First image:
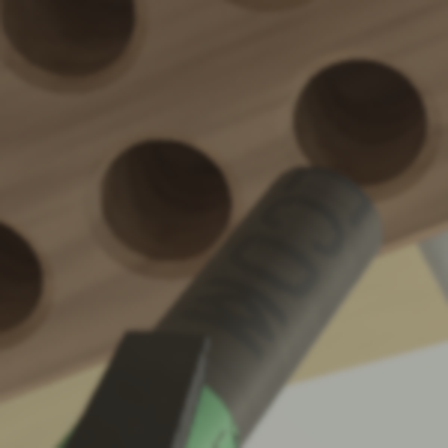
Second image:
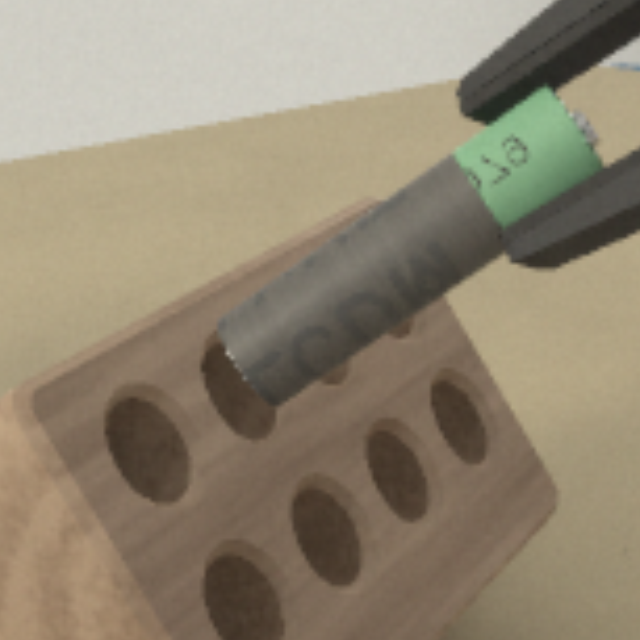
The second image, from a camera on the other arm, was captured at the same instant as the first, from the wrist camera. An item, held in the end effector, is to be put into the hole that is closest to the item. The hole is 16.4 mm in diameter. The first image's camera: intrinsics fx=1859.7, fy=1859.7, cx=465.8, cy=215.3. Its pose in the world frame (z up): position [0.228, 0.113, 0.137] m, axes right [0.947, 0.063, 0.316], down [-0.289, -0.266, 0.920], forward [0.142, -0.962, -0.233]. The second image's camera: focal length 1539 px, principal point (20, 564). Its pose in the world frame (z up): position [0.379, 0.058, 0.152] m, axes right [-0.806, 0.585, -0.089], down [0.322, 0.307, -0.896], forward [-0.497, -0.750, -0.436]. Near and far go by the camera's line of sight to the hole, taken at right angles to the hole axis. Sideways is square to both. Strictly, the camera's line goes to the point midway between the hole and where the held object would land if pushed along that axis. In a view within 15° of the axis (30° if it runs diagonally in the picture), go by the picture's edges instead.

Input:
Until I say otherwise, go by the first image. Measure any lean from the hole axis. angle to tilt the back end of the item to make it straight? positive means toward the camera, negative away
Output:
+17°
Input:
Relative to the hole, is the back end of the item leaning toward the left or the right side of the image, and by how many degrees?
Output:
Toward the left side, 16 degrees
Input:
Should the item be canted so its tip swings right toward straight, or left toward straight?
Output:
Left
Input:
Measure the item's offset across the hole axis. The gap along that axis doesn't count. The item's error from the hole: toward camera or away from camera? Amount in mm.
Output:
Away from camera, 5.3 mm.
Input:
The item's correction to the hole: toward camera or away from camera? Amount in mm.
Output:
Toward camera, 5.3 mm.
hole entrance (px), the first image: (359, 127)
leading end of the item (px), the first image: (325, 217)
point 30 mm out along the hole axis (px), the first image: (339, 222)
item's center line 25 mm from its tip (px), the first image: (225, 350)
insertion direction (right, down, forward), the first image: [0.02, -0.37, 0.93]
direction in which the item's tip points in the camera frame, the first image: [0.35, -0.54, 0.76]
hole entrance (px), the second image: (157, 446)
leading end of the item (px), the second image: (246, 364)
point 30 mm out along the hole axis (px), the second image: (318, 353)
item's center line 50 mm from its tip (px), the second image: (580, 132)
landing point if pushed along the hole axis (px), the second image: (161, 415)
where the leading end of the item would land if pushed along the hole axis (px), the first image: (337, 165)
